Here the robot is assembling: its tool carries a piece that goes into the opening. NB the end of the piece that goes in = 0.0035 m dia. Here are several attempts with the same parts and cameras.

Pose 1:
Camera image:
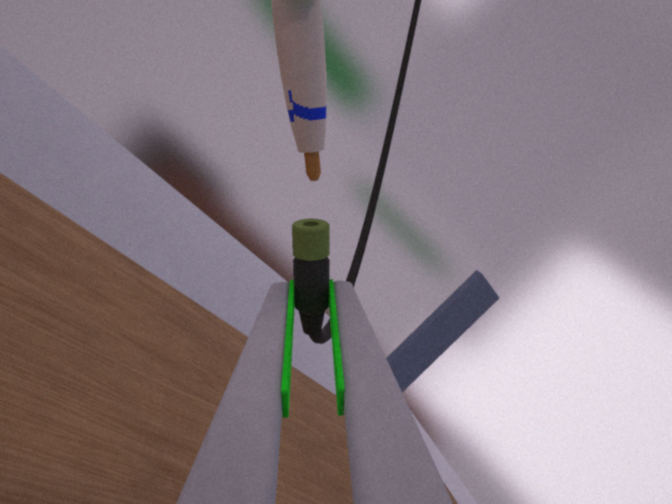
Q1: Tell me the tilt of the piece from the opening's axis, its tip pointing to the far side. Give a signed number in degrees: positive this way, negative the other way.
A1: -1
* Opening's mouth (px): x=310, y=223
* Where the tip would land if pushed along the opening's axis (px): x=314, y=222

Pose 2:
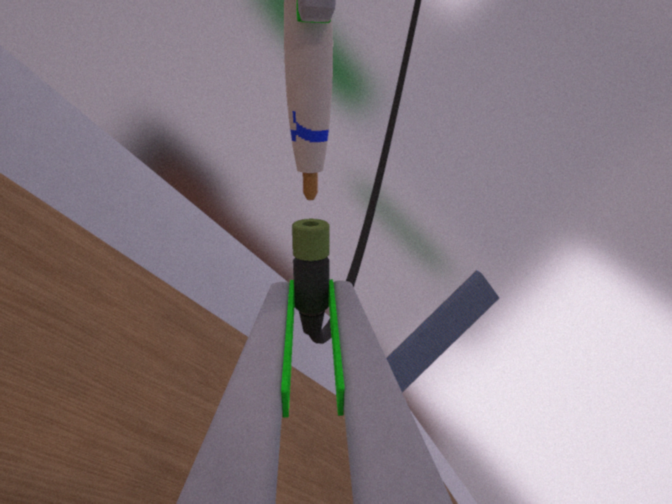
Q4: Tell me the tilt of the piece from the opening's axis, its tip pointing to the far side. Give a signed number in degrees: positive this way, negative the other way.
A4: 0
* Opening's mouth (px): x=310, y=223
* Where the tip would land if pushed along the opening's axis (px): x=310, y=223

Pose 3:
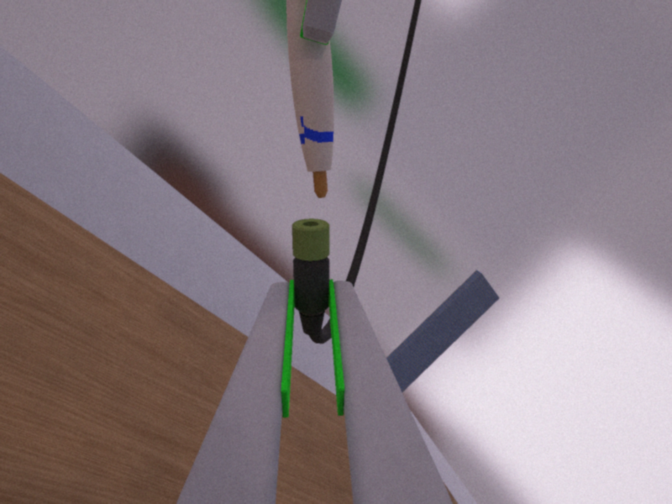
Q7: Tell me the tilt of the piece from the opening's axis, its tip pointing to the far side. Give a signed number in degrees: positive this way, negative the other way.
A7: -7
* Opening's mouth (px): x=310, y=223
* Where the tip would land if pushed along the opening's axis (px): x=321, y=214

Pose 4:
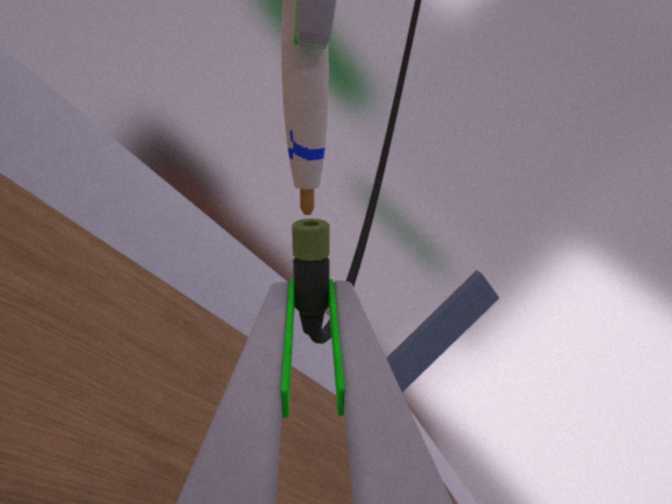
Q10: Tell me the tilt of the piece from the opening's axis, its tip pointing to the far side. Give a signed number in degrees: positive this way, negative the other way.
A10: 0
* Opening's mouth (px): x=310, y=223
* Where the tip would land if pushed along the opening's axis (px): x=307, y=221

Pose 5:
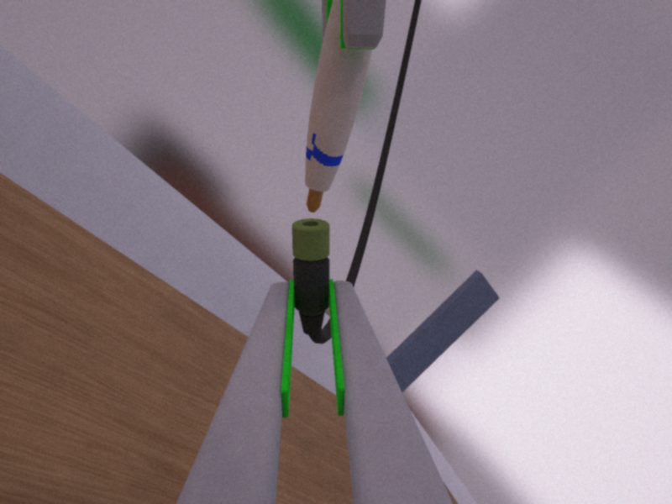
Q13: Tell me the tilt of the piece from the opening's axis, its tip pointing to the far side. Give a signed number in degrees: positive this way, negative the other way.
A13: +12
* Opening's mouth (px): x=310, y=223
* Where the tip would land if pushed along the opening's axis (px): x=312, y=220

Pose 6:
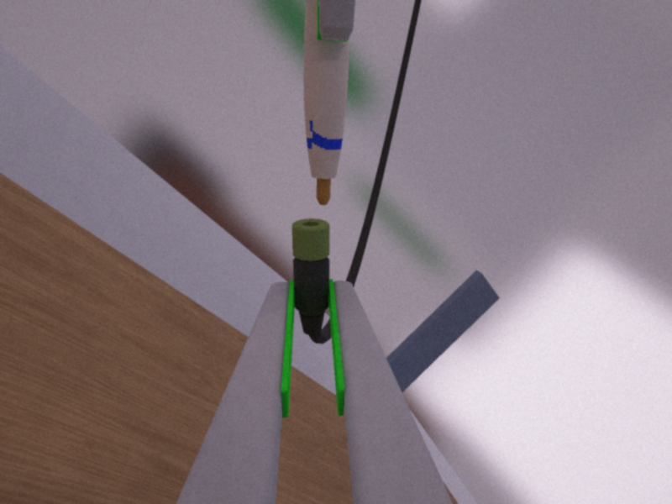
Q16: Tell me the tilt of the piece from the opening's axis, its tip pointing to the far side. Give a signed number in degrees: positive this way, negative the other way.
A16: -3
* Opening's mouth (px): x=310, y=223
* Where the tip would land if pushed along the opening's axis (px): x=323, y=218
